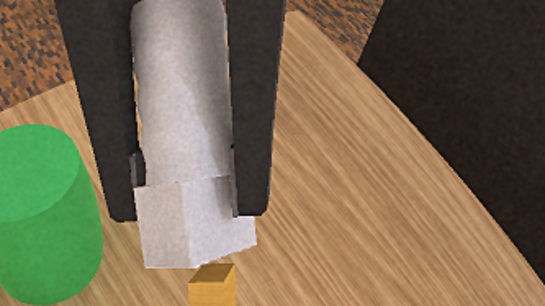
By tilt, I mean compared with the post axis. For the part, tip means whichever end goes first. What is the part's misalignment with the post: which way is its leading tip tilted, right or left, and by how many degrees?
Right, 4 degrees

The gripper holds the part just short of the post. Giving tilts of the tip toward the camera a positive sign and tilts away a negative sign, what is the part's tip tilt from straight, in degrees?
+2°

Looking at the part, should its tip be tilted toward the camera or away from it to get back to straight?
away

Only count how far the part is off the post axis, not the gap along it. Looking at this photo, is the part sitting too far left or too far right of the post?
It's sitting too far left.

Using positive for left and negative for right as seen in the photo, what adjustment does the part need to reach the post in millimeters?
-2.0 mm

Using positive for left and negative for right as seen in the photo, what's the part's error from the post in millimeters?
+2.0 mm
